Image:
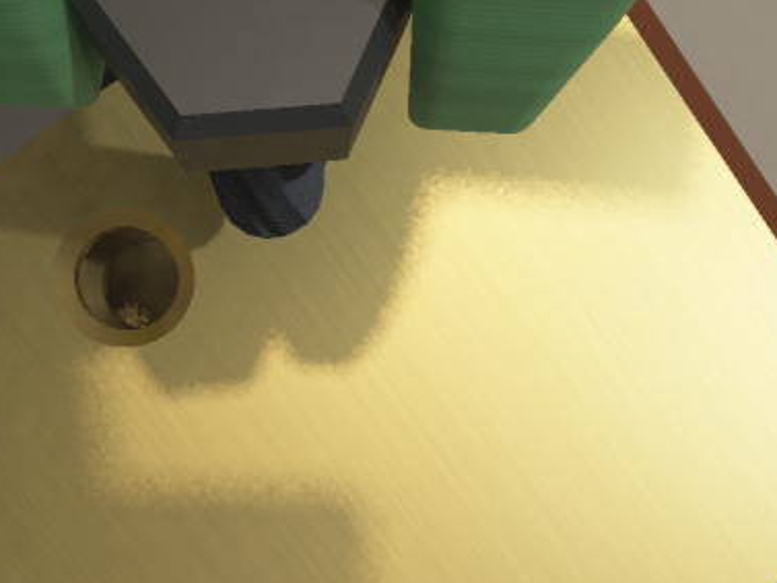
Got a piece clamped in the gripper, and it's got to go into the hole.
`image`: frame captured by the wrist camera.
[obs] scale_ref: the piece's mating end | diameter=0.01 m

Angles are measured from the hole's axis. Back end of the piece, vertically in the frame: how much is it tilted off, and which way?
4.4°, up
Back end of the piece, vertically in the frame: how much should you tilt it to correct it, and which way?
4.4°, down
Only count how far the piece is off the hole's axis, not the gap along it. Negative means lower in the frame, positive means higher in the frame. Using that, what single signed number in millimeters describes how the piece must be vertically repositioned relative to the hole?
-7.7 mm
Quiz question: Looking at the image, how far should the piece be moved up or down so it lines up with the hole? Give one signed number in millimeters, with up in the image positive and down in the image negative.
-7.7 mm
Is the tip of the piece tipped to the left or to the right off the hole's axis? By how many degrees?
left, 1.0°
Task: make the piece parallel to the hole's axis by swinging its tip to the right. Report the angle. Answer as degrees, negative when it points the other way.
1.0
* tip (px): (269, 186)
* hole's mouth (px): (124, 277)
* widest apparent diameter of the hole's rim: 107 px
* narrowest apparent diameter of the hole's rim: 103 px
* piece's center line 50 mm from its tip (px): (251, 18)
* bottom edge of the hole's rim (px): (124, 329)
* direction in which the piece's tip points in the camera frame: [-0.13, 0.01, 0.99]
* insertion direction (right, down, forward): [-0.11, -0.06, 0.99]
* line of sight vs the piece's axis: 10.5°
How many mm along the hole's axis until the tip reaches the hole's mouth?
Unclear when looking along the axis: probably 13 to 28 mm. A look from the side would settle it.
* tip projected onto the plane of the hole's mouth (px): (276, 206)
